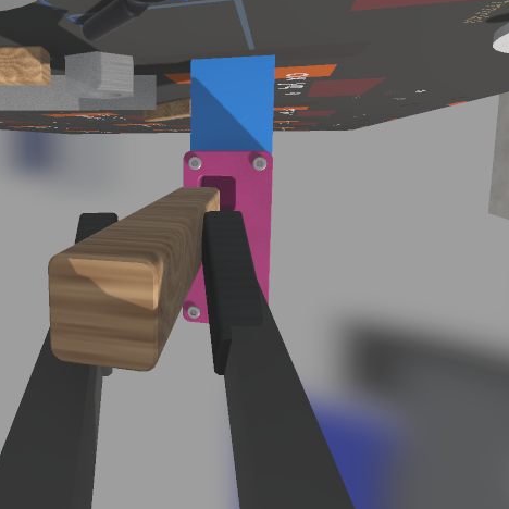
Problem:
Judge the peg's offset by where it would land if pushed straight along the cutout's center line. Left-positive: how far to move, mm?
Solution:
-2.7 mm
